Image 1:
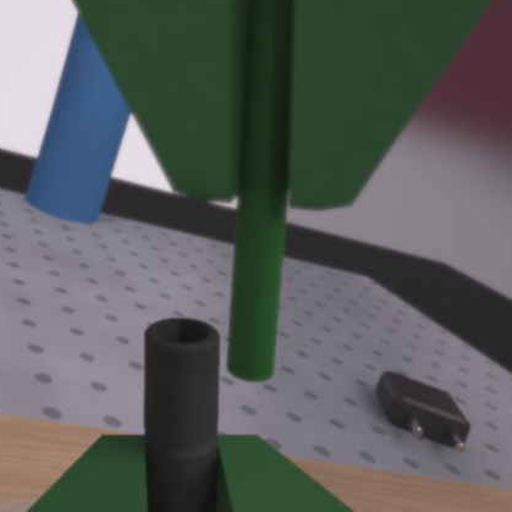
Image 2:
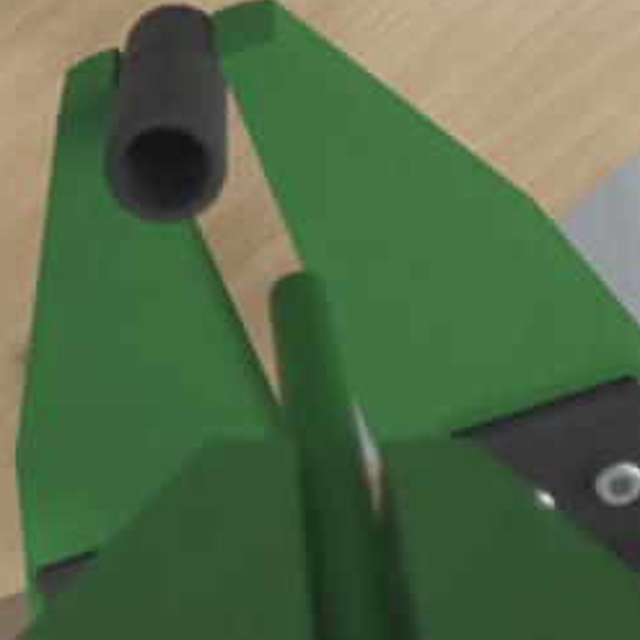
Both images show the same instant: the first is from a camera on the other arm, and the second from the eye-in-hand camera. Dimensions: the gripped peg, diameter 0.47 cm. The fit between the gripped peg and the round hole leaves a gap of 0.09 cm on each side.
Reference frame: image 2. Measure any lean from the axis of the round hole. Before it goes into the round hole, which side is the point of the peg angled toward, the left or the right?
It's angled toward the left.
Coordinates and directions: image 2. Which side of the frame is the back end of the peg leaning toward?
Right
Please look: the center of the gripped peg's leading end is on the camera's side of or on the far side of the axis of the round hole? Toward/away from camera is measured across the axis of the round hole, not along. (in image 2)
Far side
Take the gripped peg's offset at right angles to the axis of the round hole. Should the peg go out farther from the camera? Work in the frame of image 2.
No
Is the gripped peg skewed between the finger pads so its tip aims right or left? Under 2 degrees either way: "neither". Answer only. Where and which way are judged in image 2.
Left
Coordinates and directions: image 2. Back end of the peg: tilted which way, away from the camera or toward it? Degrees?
Away from the camera, 3.3°
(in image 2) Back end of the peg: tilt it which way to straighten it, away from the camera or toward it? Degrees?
Toward the camera, 3.3°
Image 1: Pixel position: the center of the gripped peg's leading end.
(249, 369)
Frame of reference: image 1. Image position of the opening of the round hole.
(182, 331)
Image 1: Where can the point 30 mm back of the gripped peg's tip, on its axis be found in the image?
(271, 68)
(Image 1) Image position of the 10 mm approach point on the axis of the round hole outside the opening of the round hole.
(183, 249)
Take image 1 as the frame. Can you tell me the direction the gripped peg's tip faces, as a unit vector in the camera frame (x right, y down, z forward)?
[-0.02, 0.98, 0.22]
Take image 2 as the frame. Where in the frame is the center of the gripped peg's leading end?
(299, 299)
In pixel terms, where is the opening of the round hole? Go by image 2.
(165, 169)
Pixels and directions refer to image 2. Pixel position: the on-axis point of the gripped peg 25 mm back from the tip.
(343, 562)
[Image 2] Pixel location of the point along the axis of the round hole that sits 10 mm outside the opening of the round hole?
(158, 238)
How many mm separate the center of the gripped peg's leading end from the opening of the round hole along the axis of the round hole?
1.4 mm
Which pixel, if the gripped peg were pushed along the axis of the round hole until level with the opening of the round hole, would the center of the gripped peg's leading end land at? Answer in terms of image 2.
(298, 288)
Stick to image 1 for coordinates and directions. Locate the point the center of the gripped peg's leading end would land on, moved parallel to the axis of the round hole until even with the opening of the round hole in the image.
(249, 382)
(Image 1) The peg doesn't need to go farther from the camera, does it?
Yes, it does.
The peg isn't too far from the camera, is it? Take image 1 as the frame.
No, it isn't.
